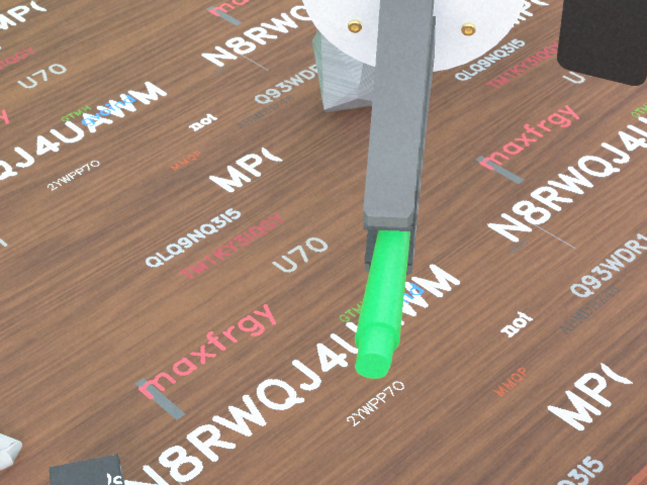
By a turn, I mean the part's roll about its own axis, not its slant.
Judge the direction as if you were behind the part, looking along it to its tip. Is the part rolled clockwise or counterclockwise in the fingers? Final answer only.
Counterclockwise
